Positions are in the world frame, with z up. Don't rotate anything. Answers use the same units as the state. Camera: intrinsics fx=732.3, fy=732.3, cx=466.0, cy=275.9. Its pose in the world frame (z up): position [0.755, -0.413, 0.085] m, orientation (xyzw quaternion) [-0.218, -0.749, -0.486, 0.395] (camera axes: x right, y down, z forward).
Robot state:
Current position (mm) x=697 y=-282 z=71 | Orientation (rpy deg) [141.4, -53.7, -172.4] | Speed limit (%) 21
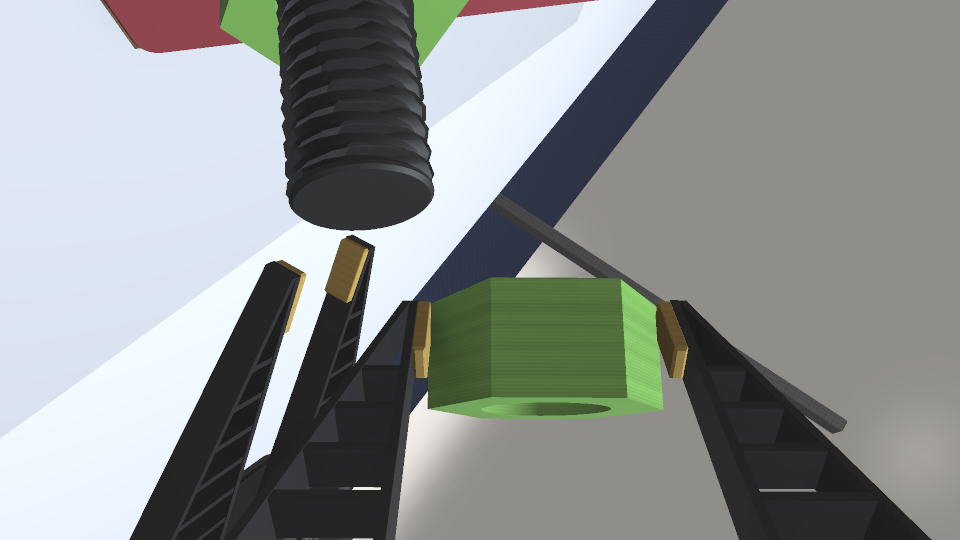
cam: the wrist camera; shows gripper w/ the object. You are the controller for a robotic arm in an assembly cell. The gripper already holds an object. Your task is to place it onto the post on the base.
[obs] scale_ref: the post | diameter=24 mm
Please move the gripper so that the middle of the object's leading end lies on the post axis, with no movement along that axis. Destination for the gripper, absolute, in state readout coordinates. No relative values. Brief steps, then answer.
Now at x=697 y=-282 z=71
Move by x=25 y=-29 z=-21
x: 697 + 25 = 722
y: -282 - 29 = -311
z: 71 - 21 = 50
Final answer: x=722 y=-311 z=50
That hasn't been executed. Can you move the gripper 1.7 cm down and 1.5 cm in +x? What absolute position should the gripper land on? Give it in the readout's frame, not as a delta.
x=712 y=-282 z=54
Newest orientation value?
[141.4, -53.7, -172.4]
